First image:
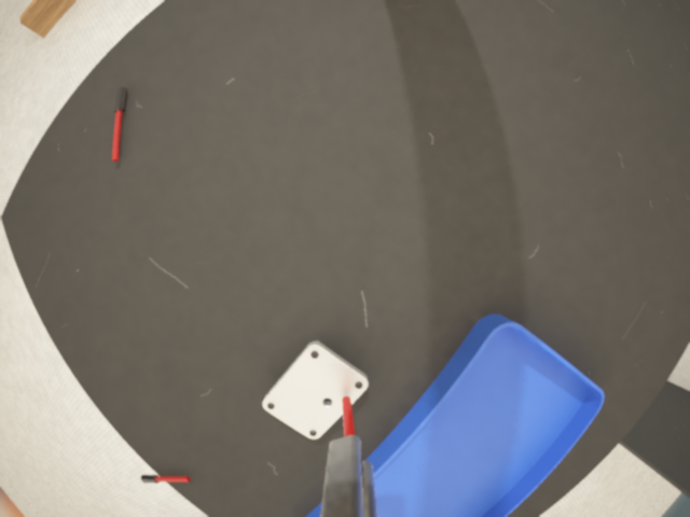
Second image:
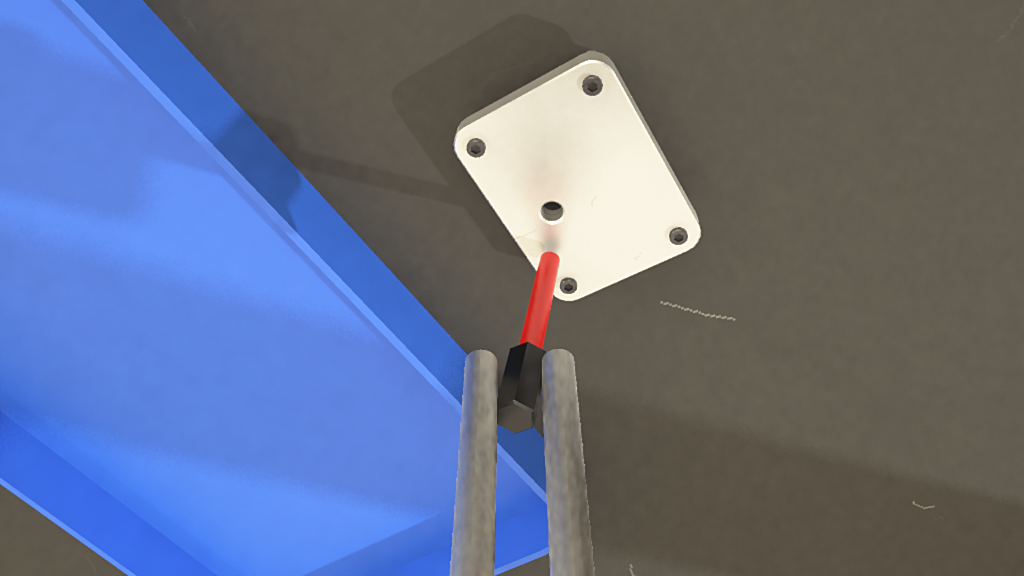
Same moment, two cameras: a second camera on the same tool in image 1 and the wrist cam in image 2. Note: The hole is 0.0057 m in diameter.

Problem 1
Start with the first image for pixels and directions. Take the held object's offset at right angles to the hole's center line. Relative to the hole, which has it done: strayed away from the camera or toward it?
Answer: toward
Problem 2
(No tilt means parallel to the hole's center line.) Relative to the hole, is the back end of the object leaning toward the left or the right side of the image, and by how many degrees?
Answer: Toward the right side, 2 degrees
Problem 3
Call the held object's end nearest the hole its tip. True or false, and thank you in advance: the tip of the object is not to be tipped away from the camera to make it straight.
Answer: False
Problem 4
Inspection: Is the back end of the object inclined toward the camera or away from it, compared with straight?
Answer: The back end is inclined 4° away from the camera.
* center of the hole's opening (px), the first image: (327, 402)
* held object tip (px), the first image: (346, 399)
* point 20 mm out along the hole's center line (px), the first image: (325, 421)
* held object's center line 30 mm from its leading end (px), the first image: (349, 433)
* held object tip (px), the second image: (550, 260)
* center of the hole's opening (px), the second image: (551, 212)
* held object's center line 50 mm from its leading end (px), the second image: (520, 391)
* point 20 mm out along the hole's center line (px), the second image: (548, 255)
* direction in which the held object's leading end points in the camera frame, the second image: [0.15, -0.55, 0.82]
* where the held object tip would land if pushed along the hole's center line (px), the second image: (550, 252)
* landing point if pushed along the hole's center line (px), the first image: (346, 396)
